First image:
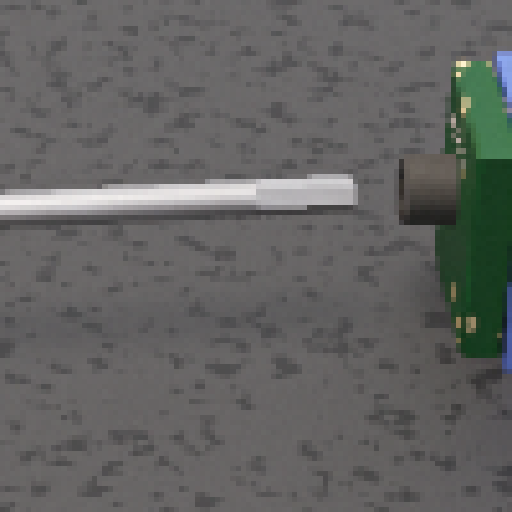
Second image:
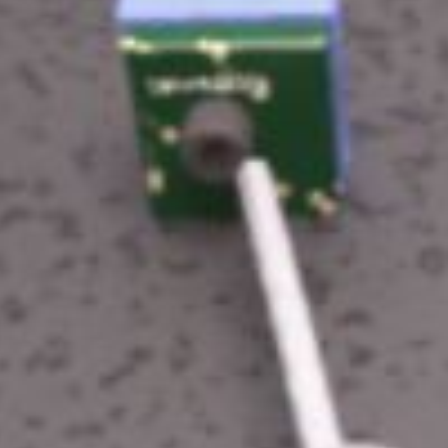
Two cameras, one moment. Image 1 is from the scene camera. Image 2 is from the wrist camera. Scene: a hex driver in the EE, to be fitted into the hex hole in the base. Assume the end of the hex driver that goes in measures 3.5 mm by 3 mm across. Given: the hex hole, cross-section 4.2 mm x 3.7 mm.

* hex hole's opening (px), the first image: [400, 188]
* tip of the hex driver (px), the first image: [352, 193]
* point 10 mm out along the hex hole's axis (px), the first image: [299, 185]
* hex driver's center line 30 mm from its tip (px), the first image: [52, 208]
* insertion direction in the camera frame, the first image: [1.00, 0.03, -0.06]
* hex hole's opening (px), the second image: [216, 157]
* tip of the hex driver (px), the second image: [253, 172]
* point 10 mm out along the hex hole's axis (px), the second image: [210, 214]
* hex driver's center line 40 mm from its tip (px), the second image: [318, 432]
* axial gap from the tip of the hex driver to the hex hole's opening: 5.3 mm
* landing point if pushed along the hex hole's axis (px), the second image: [255, 143]
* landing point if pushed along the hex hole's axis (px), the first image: [406, 195]
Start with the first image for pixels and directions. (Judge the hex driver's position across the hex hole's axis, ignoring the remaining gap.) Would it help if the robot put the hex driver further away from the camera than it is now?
Yes
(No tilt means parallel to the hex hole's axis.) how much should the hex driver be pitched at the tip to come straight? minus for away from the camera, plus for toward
+9°
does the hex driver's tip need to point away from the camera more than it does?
no
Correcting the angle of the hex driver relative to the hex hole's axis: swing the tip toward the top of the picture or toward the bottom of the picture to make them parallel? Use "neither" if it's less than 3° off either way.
down
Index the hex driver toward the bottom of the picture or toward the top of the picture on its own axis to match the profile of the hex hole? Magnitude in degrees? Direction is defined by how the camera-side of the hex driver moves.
Hard to tell from this view: probably between 21° up and 12° down. I'd look again from closer, or from another side.
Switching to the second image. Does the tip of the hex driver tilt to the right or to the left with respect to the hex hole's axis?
left
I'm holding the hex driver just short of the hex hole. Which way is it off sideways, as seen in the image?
Right.
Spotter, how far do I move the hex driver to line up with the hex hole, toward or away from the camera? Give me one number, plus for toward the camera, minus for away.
-2.3 mm
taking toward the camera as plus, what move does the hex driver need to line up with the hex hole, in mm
-2.3 mm
